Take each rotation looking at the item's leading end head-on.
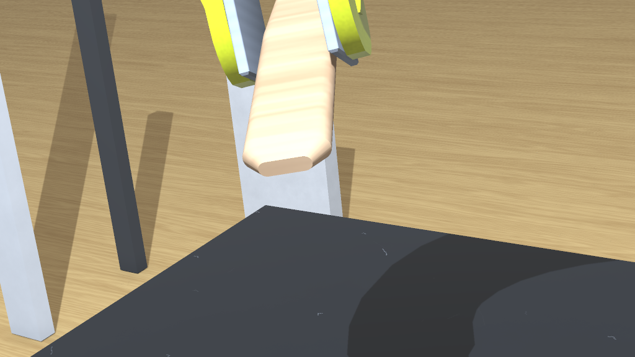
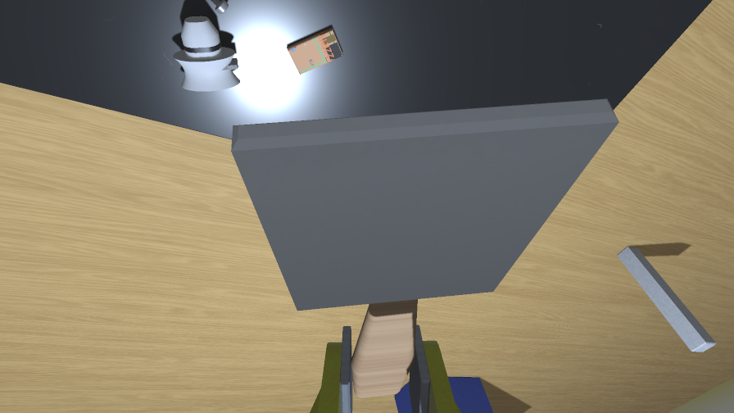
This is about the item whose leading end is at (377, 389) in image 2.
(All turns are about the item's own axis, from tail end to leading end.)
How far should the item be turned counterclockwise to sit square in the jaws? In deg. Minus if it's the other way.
5
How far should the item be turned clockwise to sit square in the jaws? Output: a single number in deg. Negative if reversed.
-5
